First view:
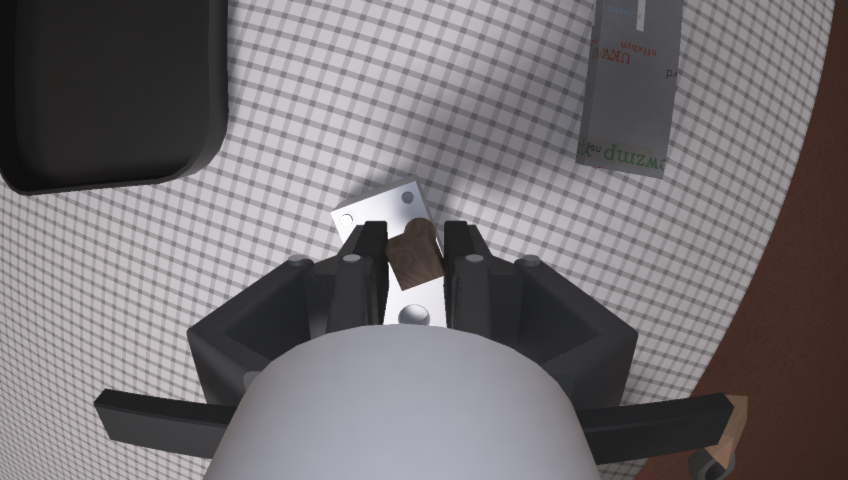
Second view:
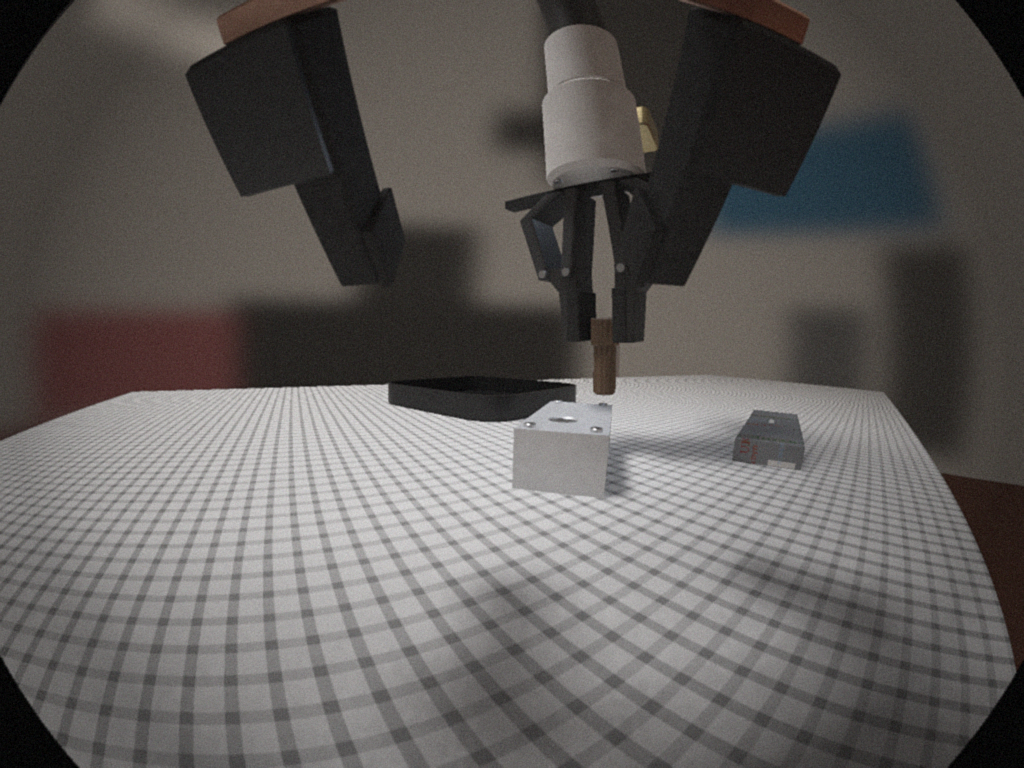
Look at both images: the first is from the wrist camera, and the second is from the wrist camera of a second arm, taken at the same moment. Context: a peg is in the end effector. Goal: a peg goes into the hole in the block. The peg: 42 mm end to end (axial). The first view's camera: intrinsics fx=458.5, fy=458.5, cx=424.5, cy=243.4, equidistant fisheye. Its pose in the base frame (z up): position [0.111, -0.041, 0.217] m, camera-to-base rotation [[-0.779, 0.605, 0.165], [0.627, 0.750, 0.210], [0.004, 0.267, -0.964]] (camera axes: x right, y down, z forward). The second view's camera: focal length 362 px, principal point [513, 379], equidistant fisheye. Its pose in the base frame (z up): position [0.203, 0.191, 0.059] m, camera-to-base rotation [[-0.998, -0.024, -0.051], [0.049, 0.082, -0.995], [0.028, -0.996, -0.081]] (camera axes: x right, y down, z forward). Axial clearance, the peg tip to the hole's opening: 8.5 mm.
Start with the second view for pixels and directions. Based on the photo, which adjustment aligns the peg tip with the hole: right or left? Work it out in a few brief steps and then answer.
Tip at [604, 394], hole at [563, 419]
Gap along the axis ≈ 8.5 mm
Pushed straight in, it lands at [603, 409]
Its miss has a component of 38.9 px right
Scale that way ≈ 1.91 px/mm
Offset = 38.9 / 1.91 = 20.4 mm
So: Left
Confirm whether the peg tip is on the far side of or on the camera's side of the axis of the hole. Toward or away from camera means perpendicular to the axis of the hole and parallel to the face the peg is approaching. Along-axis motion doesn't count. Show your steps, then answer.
The second view: tip at [604, 394], hole at [563, 419]
The first view: tip at [420, 232], hole at [414, 319]
Let g be the gap along the axis, d the offset away from the second view's camera, and s the offset to the right in the second view
s ≈ 20.4 mm
In the second view it looks 15.2 mm out along the axis: 0.98 g + 0.19 d - 0.01 s = 15.2
In the first view it looks -35.5 mm out along the axis: 0.42 g - 0.81 d - 0.41 s = -35.5
Solving: g = 8.4 mm, d = 37.8 mm
So: Far side
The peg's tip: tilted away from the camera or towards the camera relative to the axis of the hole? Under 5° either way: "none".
none
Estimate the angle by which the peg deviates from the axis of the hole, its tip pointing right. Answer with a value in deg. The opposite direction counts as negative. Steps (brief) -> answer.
Tip at [604, 394]
30 mm back along its center line: [604, 341]
If it were straight, that would be at [606, 341]
The difference has a component of 1.5 px left
At about 1.75 px/mm, that's 1.5 / 1.75 = 0.9 mm
Its tail end leans asin(0.9 / 30) = 2° that way, so its tip points right
So: +2
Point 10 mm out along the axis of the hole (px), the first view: [413, 328]
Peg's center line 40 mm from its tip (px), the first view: [414, 260]
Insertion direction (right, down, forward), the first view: [0.00, -0.27, 0.96]
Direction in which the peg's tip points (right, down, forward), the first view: [0.03, -0.26, 0.97]
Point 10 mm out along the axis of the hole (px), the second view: [564, 398]
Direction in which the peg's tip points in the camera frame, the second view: [0.00, 1.00, 0.05]
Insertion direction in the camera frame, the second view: [-0.03, 1.00, 0.08]
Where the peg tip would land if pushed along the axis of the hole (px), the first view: [420, 227]
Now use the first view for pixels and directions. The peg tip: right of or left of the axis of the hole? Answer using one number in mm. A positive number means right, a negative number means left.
+1.2
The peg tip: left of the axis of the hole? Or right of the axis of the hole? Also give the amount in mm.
Right, 1.2 mm
